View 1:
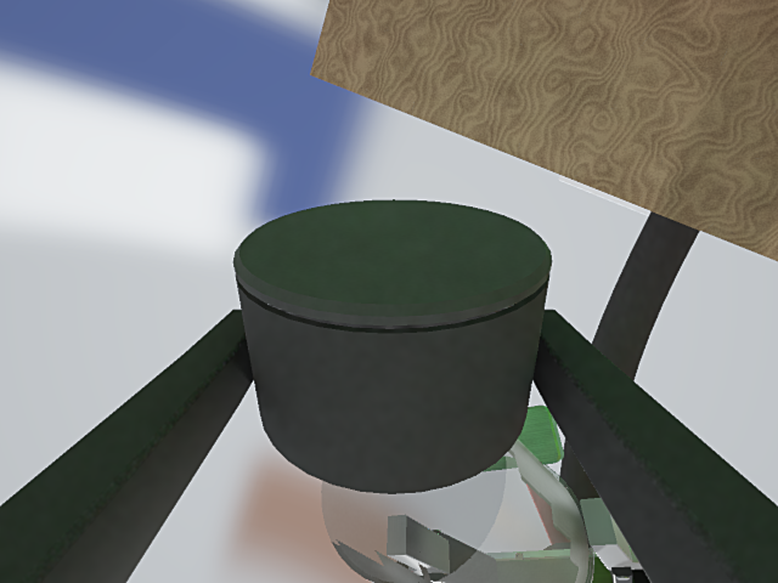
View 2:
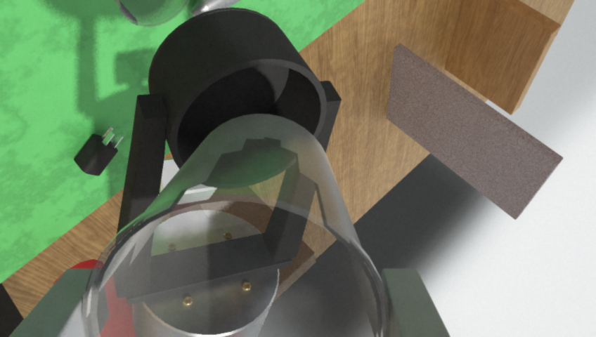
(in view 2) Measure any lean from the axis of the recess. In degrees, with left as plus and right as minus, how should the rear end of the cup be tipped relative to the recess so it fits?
-13°
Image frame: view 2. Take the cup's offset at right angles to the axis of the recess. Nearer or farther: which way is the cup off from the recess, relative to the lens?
Farther
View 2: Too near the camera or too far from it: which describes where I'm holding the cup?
Too far from it.
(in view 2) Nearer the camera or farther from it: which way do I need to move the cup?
Nearer the camera.
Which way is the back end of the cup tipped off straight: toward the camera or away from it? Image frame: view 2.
The back end is tipped toward the camera.
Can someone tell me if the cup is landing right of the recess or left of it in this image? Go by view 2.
It's landing left of it.
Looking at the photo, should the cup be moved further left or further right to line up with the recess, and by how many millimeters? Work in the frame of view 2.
Further right, 5.9 mm
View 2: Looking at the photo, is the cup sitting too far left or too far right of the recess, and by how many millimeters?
Too far left, 5.9 mm
